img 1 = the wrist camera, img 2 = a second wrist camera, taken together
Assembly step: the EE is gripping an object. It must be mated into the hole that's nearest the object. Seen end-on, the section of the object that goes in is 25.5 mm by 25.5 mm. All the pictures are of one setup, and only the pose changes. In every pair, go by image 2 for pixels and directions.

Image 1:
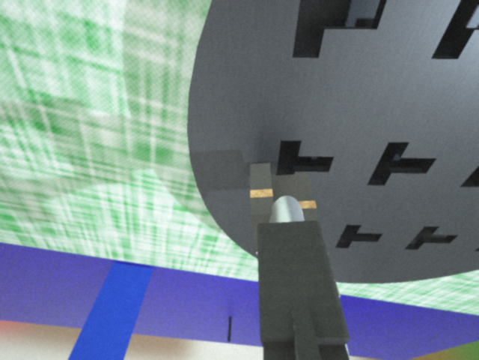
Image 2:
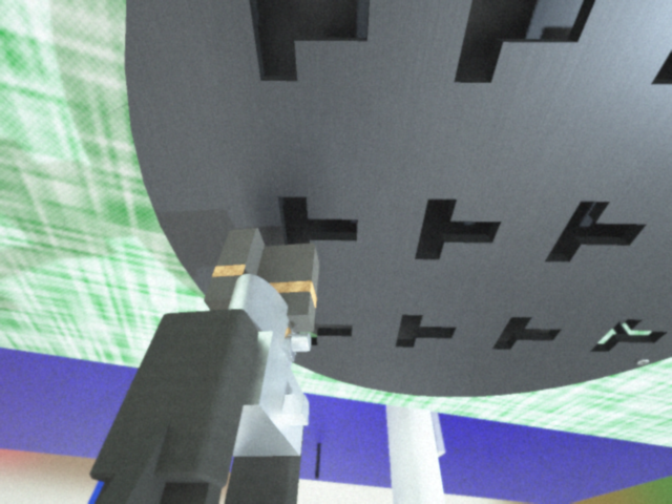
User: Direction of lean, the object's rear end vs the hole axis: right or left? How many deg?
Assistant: right, 1 degree
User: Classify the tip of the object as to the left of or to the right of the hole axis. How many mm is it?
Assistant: left, 11.9 mm
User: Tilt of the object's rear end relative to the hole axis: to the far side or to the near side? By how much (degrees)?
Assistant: far side, 4 degrees

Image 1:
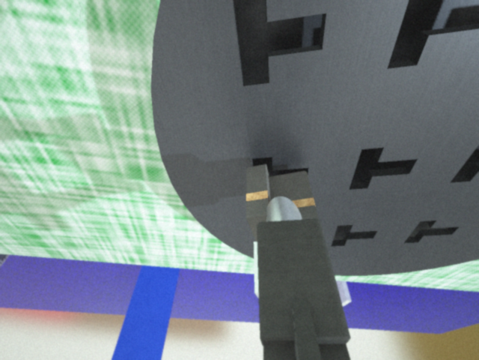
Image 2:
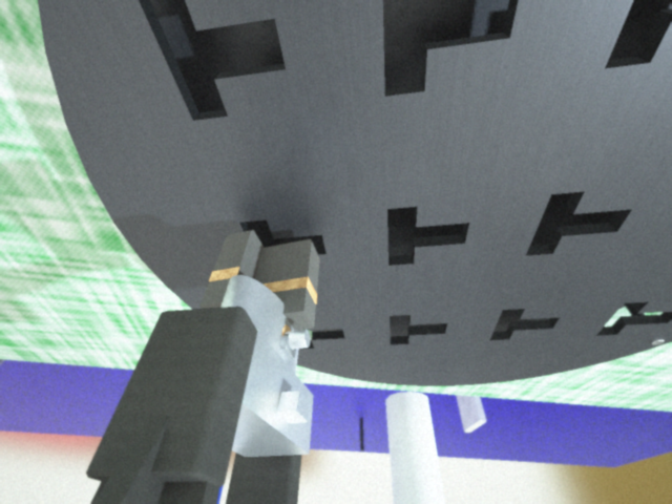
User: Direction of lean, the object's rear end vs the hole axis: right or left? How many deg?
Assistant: 0 degrees
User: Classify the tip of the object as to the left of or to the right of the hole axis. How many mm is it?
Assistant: left, 2.1 mm
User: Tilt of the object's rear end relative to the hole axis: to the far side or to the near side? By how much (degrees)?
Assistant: 0 degrees

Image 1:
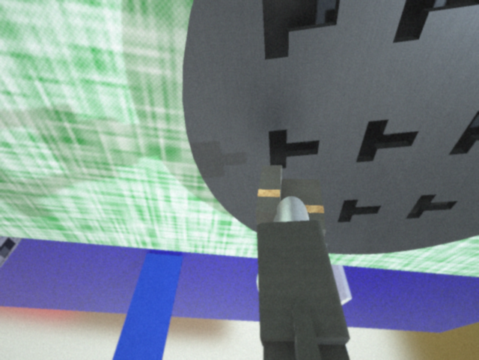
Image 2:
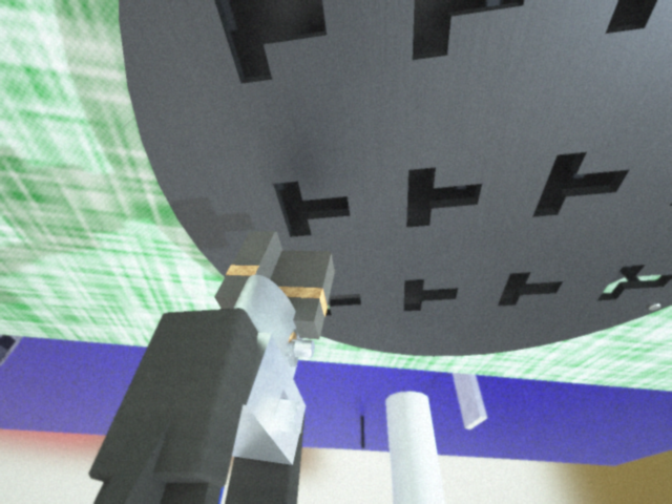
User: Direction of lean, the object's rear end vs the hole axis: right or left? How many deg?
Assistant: left, 8 degrees
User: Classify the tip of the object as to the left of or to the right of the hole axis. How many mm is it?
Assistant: left, 4.2 mm
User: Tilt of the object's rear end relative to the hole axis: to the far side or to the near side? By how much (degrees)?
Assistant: near side, 1 degree
